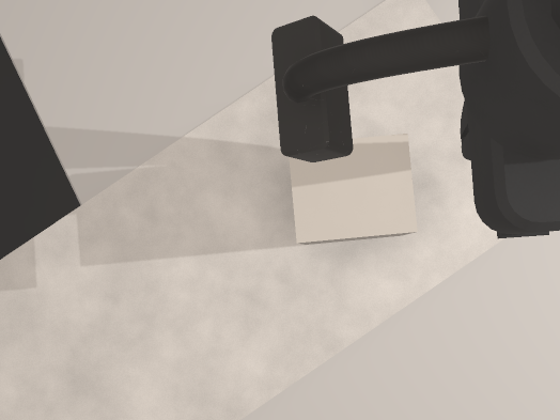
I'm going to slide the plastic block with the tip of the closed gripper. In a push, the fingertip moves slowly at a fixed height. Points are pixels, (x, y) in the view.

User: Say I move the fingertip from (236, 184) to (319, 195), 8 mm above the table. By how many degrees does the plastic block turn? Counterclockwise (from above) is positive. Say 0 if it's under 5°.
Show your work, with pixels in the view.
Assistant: In the view, it goes mostly right.
The center of mass is at (351, 195). Projected to the push's height, it's at (350, 199).
The push's line passes through the center of mass.
Pushing right, through the center of mass, slides it with almost no turn.
Answer: 0
